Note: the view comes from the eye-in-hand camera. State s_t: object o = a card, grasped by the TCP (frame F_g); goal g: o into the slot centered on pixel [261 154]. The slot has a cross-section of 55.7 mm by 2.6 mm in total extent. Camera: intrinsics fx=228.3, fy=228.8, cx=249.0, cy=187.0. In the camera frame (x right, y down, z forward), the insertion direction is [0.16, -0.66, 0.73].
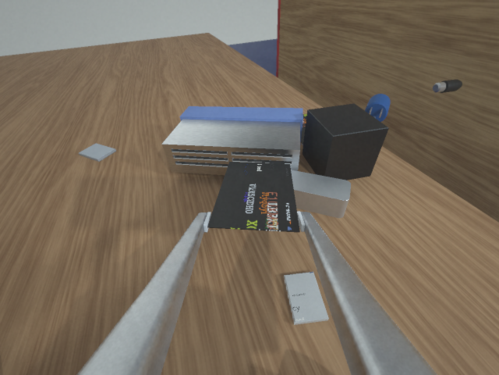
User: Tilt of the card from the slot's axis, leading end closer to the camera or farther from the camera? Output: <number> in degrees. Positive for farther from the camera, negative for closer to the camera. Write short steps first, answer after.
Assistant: If it were straight, the card would be seen about 37° from end-on
It's seen about 27° from end-on
Its rear end leans 37 - 27 = 10° closer to the camera, so its leading end points farther from the camera
Answer: 10
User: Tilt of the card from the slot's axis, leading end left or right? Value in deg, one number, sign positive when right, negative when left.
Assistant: -3
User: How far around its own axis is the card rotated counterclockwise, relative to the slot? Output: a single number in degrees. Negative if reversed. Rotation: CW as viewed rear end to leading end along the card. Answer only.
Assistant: -1
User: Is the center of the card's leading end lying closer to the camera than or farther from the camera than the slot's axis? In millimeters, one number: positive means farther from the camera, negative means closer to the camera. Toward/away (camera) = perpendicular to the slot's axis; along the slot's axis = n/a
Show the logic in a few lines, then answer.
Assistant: Leading end at (259, 162), slot at (261, 154)
Gap along the axis ≈ 8.9 mm
Pushed straight in, it lands at (260, 157)
Its miss has a component of 2.4 px farther from the camera
Scale that way ≈ 0.9 px/mm
Offset = 2.4 / 0.9 = 2.7 mm
Answer: 2.7
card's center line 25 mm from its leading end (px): (258, 176)
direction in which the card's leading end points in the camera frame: [0.08, -0.54, 0.84]
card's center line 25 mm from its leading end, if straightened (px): (255, 180)
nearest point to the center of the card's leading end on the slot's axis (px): (260, 160)
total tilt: 10°
